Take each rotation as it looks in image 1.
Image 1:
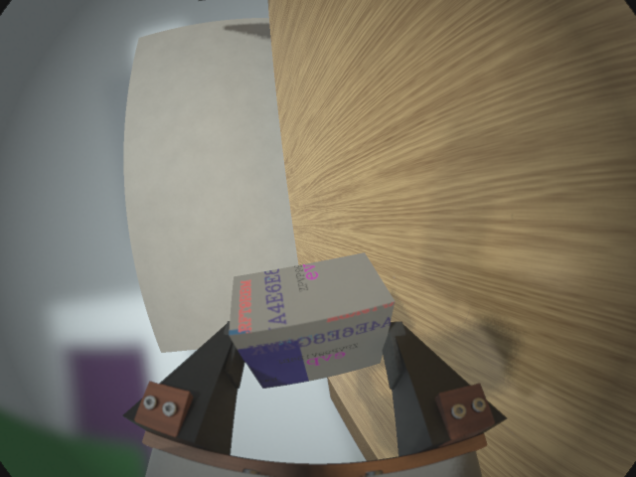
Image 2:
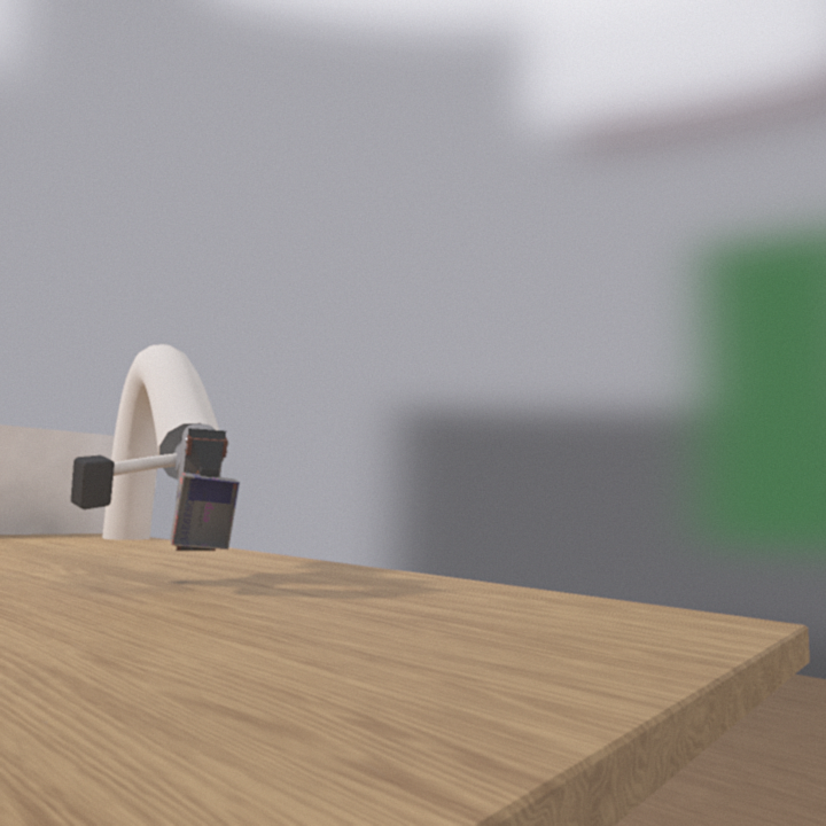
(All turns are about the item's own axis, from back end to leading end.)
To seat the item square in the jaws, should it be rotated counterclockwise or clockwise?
Clockwise
